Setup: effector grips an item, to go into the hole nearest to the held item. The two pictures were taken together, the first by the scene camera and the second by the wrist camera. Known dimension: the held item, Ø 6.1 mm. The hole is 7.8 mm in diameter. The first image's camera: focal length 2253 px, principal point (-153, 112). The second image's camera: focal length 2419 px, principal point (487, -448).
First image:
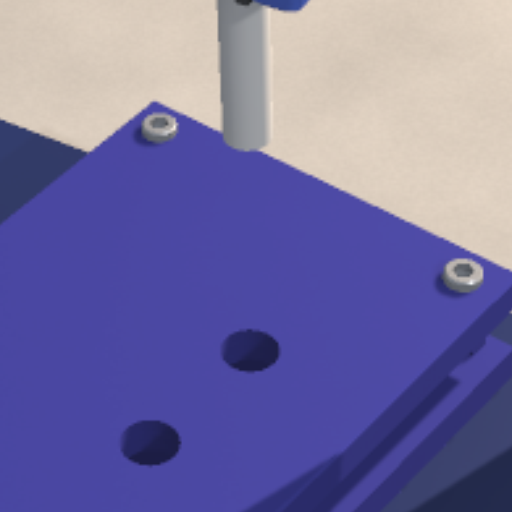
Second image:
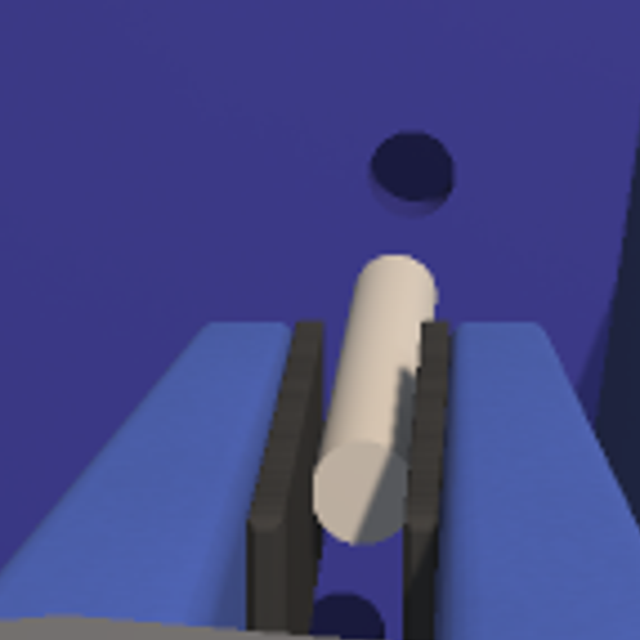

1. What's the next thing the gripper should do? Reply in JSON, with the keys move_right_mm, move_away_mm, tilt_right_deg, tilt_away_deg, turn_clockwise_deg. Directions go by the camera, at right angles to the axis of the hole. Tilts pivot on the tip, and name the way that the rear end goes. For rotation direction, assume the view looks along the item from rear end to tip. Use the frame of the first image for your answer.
{"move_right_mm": -0.2, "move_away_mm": -0.6, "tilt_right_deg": 1, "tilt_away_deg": 0, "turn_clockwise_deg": 0}
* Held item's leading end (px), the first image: (247, 134)
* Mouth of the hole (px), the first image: (250, 350)
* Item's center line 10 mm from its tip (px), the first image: (245, 71)
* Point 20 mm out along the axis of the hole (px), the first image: (247, 240)
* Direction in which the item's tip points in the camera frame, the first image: [0.14, 0.77, 0.62]
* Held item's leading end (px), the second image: (394, 295)
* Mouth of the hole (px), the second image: (411, 174)
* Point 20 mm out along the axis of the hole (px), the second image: (403, 238)
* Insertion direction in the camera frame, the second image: [0.00, 0.00, 1.00]
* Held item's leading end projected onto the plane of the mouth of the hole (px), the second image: (410, 167)
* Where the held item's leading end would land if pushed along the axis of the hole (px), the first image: (251, 347)
